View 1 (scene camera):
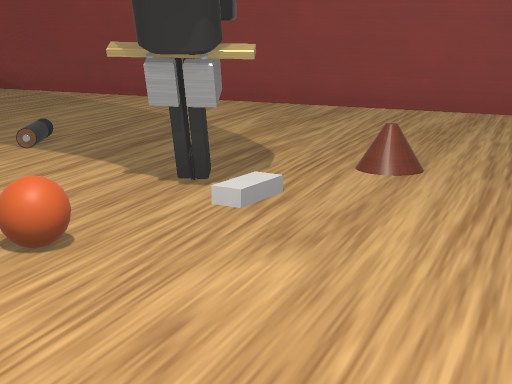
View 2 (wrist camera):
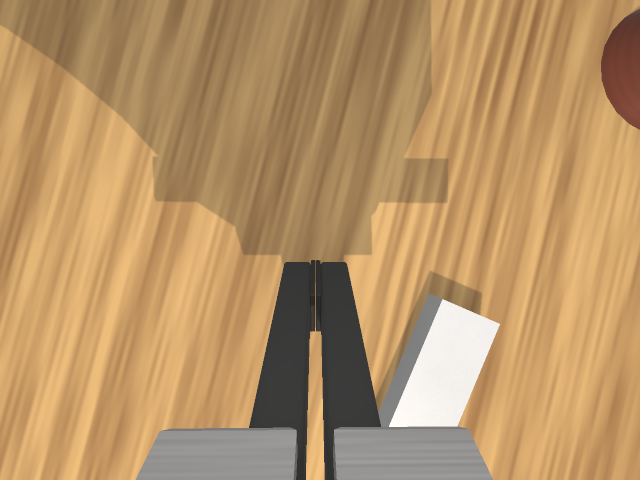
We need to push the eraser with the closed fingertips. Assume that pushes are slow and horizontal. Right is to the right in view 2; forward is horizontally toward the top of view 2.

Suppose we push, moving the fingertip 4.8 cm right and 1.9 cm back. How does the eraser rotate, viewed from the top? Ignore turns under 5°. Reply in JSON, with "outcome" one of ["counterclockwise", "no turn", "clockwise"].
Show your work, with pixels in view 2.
The push goes from (315, 276) to (449, 329).
In view 2, it goes mostly right.
The center of mass is at (433, 376).
The push's line passes above the center of mass.
Pushing right, above the center of mass, turns it clockwise.
Answer: {"outcome": "clockwise"}
